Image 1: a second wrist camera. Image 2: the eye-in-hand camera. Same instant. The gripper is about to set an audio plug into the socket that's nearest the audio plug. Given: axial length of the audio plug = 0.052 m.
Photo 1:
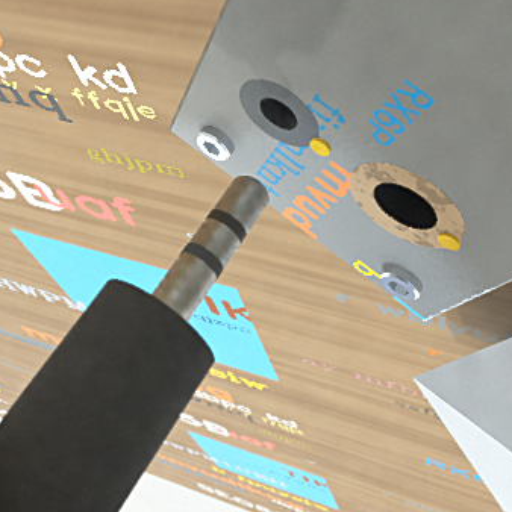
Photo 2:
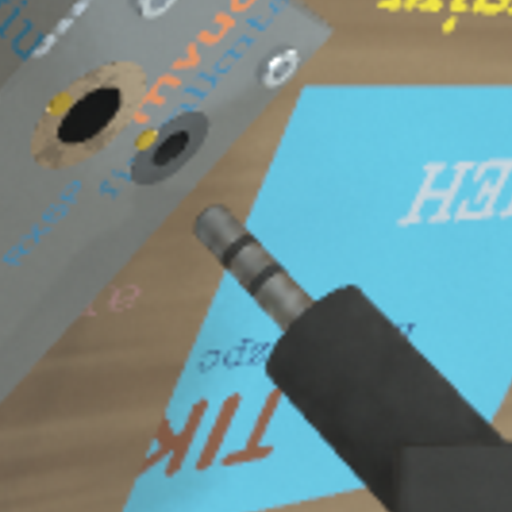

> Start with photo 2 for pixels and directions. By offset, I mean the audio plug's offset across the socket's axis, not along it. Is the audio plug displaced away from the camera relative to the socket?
No

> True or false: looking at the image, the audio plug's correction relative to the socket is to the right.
True

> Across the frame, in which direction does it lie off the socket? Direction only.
left

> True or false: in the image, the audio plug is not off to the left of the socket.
False
